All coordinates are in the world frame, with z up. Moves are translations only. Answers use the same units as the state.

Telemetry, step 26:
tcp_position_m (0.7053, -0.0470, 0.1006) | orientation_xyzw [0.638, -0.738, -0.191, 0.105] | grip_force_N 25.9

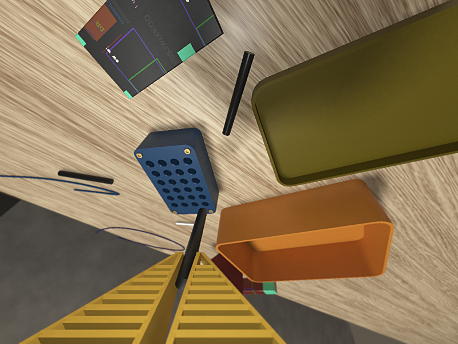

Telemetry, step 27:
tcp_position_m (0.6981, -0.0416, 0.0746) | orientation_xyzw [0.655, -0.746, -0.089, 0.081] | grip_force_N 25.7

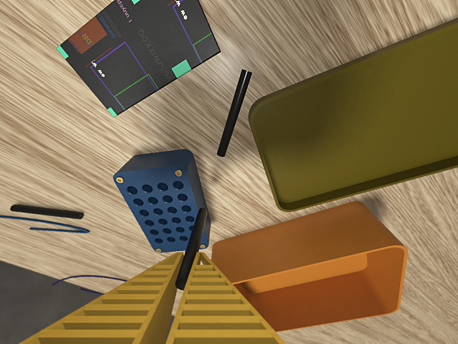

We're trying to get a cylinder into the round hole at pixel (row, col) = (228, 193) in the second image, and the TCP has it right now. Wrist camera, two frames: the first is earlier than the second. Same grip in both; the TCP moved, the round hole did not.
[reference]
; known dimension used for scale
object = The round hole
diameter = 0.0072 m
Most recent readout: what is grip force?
25.7 N

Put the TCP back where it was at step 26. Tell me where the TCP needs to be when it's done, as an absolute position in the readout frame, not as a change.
(0.7053, -0.0470, 0.1006)
